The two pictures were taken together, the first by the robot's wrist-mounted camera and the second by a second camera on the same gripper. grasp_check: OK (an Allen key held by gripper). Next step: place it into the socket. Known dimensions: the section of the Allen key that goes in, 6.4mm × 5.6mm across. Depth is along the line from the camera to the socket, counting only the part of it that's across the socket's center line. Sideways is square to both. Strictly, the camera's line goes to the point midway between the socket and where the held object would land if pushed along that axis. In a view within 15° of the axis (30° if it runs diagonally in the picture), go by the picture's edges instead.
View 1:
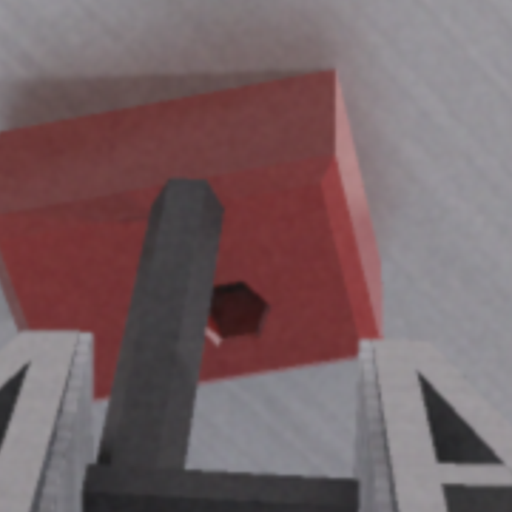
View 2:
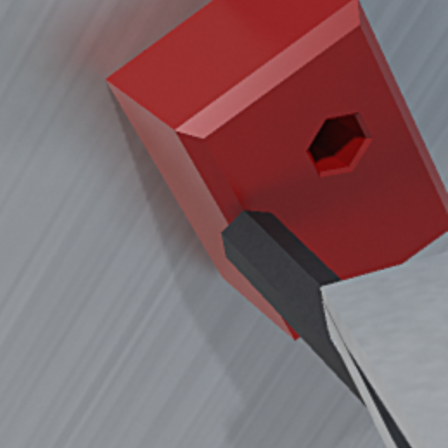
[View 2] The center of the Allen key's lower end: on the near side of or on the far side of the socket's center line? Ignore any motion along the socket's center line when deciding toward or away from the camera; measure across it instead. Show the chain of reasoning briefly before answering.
View 2: tip at (246, 233), socket at (339, 145)
View 1: tip at (188, 204), socket at (230, 313)
Let g be the gap along the axis, d the offset away from view 2's camera, and s the offset downward in view 2
s ≈ 12.8 mm
In view 2 it looks -2.2 mm out along the axis: 0.68 g + 0.73 d - 0.04 s = -2.2
In view 1 it looks -4.4 mm across the axis (right is positive): -0.8 d - 0.6 s = -4.4
Solving: g = 1.9 mm, d = -4.1 mm
=> Near side

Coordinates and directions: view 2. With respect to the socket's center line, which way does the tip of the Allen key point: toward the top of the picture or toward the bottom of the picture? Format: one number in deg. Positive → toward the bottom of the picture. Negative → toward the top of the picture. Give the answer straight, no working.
-5

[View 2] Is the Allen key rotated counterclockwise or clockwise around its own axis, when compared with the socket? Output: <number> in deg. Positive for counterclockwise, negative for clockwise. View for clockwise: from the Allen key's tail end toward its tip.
-14

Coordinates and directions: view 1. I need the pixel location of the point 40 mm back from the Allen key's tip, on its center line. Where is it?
(138, 472)

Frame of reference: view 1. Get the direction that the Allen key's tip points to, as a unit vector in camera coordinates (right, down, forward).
[0.05, -0.58, 0.81]

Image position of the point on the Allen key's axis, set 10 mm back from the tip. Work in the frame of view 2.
(296, 283)

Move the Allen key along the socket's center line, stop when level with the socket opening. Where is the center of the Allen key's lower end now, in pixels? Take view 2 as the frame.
(236, 224)

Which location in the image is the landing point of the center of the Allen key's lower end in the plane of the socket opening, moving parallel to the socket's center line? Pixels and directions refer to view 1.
(189, 192)

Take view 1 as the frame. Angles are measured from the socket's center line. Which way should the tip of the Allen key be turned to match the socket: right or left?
Left

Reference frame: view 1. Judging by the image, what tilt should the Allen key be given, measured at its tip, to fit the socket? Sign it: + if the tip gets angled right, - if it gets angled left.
-2°
